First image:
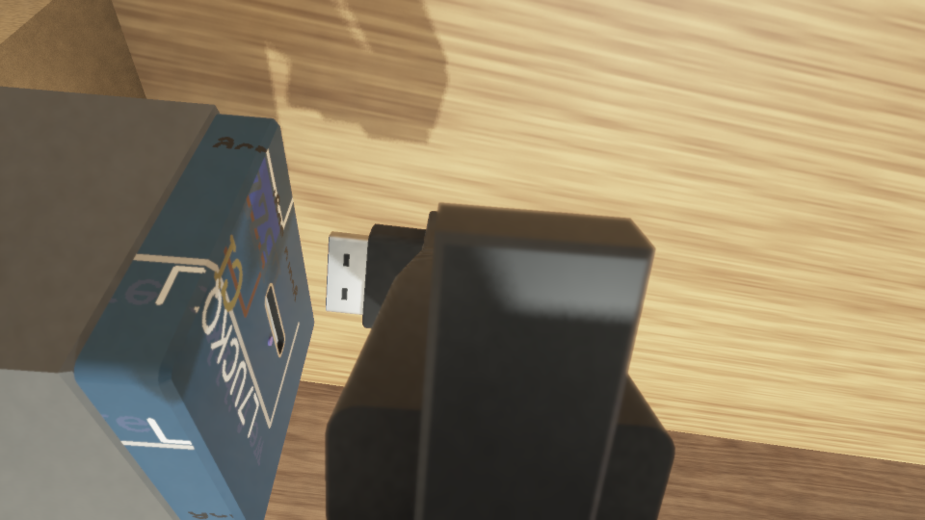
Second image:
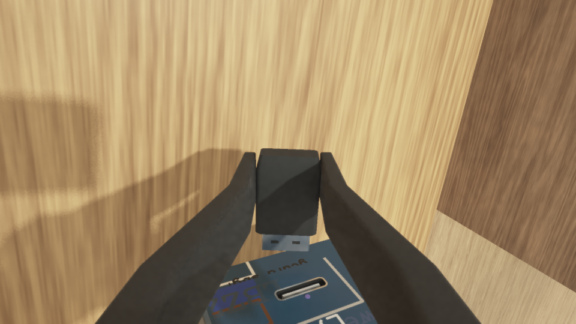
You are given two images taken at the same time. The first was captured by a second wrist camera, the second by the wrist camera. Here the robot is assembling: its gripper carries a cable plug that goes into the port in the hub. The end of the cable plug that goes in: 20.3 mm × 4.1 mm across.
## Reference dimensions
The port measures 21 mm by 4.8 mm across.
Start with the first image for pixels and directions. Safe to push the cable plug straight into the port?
Not yet. Roll the cable plug 24.7° anticlockwise, as seen from its tail end. Move the cable plug 12.5 mm toward the bottom of the picture and 10.0 mm toward the viewer. Then push it straight in.
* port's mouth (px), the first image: (275, 321)
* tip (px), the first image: (328, 271)
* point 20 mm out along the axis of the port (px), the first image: (365, 328)
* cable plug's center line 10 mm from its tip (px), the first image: (369, 276)
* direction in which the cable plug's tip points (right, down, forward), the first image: [-0.99, -0.11, -0.06]
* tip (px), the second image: (285, 248)
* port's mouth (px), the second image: (301, 288)
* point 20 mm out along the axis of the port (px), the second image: (302, 246)
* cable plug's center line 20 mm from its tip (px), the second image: (286, 206)
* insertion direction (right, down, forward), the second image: [0.00, 0.93, 0.38]
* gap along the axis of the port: 8.7 mm
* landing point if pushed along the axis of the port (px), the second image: (285, 265)
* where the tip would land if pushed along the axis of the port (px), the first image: (292, 269)
